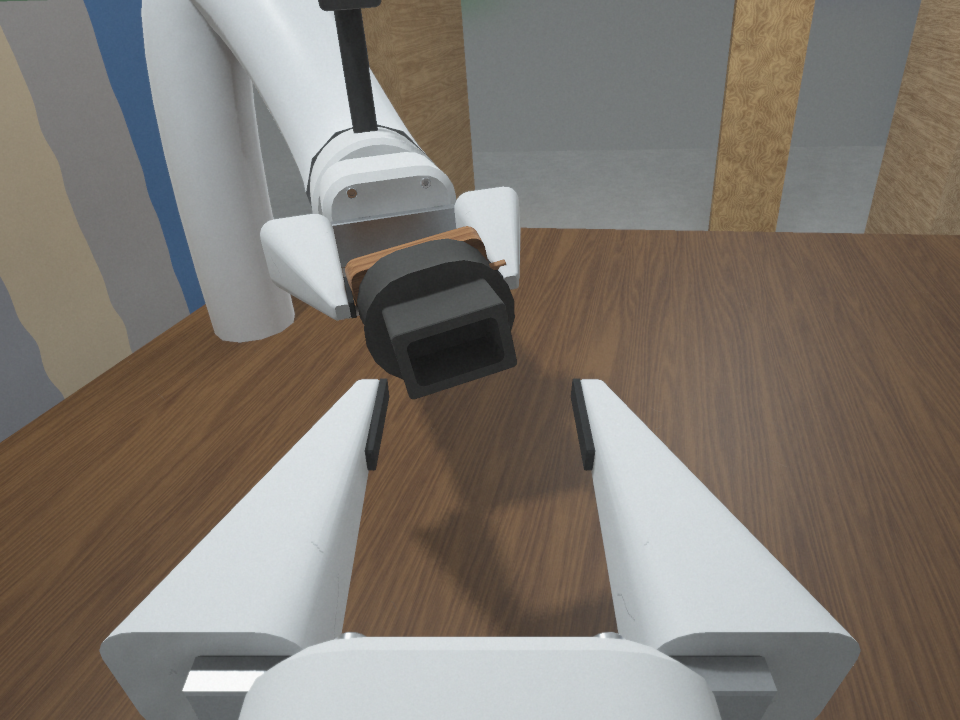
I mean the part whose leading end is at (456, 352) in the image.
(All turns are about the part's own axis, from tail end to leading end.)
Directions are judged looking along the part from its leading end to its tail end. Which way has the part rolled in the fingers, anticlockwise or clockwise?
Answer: Anticlockwise
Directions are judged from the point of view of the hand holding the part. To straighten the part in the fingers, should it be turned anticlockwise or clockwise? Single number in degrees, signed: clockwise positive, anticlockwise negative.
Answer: -8
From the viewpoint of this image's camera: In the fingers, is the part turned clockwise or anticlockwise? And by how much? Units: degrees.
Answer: 8° anticlockwise
